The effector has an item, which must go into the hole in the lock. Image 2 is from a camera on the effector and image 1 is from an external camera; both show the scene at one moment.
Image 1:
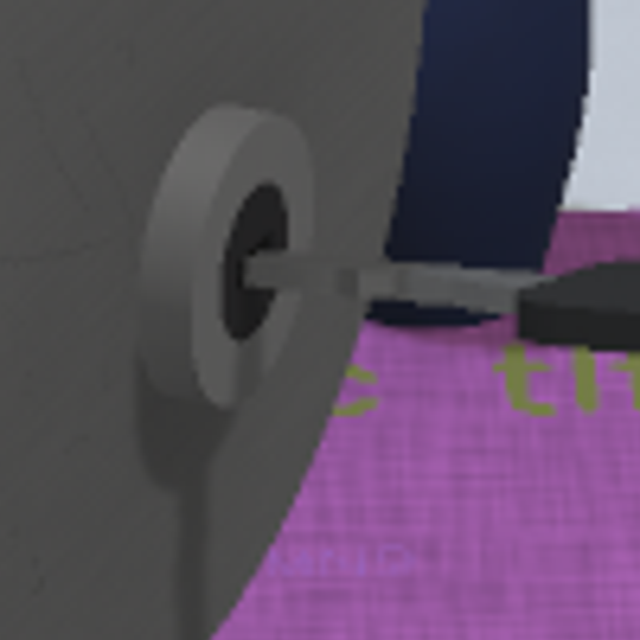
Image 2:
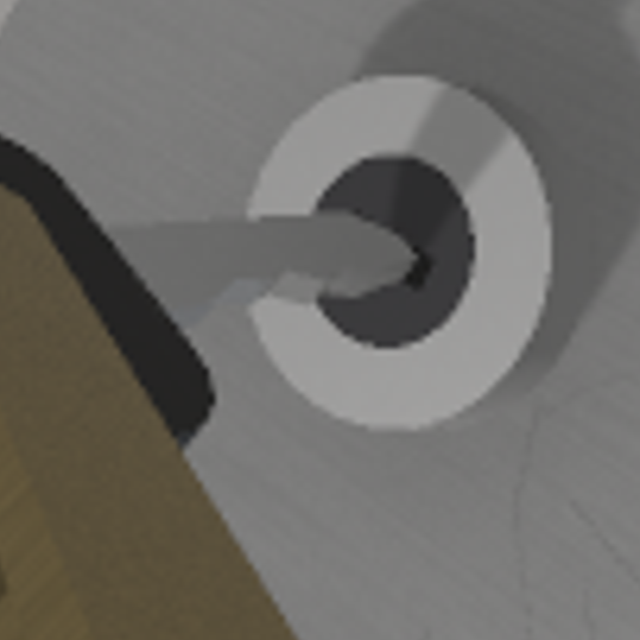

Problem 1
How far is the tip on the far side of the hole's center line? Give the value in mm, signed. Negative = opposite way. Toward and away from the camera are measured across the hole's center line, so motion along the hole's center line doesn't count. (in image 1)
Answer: -1.1
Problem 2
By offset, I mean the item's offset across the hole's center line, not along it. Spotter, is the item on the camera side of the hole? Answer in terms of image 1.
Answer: Yes
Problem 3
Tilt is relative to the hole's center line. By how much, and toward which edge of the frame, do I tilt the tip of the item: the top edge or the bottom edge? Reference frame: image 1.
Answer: 6.0° toward the top edge
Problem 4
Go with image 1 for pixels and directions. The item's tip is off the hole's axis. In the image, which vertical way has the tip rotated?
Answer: Down
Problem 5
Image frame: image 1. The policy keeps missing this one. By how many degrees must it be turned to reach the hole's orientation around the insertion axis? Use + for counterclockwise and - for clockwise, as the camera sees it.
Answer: 17.3°
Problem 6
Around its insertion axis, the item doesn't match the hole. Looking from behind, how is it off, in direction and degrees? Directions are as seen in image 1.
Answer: Clockwise by 17.3°
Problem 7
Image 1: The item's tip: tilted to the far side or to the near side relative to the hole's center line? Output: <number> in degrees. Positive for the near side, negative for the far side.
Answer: -4.0
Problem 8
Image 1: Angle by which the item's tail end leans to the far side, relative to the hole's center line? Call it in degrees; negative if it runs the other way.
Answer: -4.0
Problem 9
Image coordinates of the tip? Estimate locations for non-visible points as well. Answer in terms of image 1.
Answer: [250, 269]
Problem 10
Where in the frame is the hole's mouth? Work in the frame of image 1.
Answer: [253, 261]
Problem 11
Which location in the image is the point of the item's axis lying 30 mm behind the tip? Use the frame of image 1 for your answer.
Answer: [595, 300]
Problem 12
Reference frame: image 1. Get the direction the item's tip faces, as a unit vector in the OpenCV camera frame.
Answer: [-0.90, 0.00, 0.43]
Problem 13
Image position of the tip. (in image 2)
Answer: [399, 258]
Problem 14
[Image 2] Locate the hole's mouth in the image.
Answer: [386, 250]
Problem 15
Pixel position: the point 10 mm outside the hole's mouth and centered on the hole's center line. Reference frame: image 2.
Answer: [294, 240]
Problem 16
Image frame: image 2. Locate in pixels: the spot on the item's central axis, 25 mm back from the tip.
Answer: [133, 280]
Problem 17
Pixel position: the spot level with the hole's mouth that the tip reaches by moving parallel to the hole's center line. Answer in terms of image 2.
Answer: [402, 258]
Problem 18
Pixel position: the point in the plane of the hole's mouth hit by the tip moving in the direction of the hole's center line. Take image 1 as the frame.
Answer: [247, 268]
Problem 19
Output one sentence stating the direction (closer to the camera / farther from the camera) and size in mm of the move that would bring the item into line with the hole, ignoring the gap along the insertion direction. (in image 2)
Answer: Move it 1.2 mm farther from the camera.
